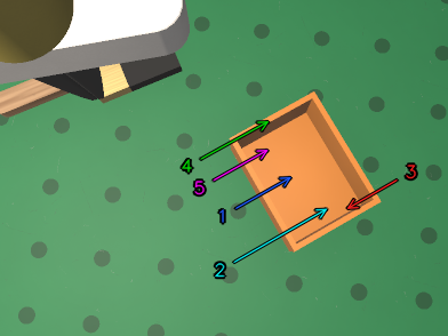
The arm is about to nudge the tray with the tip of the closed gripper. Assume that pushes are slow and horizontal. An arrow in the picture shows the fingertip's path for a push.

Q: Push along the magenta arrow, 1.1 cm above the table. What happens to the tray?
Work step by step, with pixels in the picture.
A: The push goes from (213, 180) to (266, 150).
In the picture, it goes mostly right.
The center of mass is at (300, 174).
The push's line passes above the center of mass.
Pushing right, above the center of mass, turns it clockwise.
Answer: It slides, and turns clockwise by about 25° (seen from above).
